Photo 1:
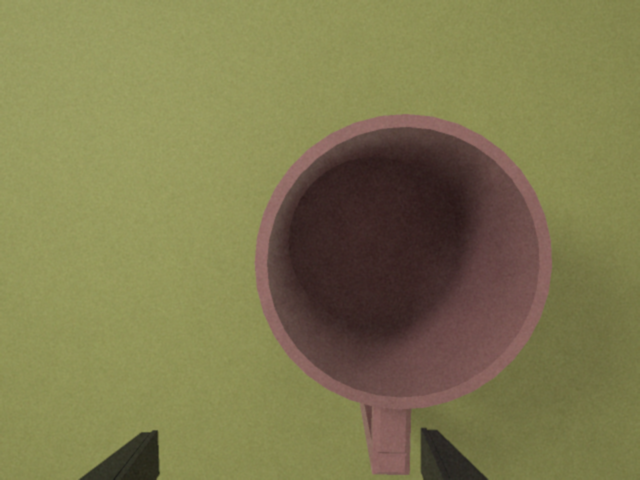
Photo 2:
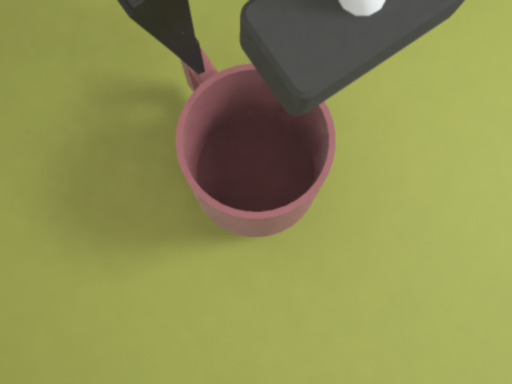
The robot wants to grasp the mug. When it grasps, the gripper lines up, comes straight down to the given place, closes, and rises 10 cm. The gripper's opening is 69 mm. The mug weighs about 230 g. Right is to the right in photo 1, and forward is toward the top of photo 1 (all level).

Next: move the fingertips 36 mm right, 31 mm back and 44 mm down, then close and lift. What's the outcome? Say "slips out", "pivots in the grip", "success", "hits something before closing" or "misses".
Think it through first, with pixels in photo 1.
Open fingertips: [302, 474] and [495, 472]
Their height above the table: 57 mm
Way in: clear.
Between the pads: nothing. They close 3 mm to the side of it.
Answer: misses

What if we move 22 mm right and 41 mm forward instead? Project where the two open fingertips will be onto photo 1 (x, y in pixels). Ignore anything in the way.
[240, 299] and [507, 296]
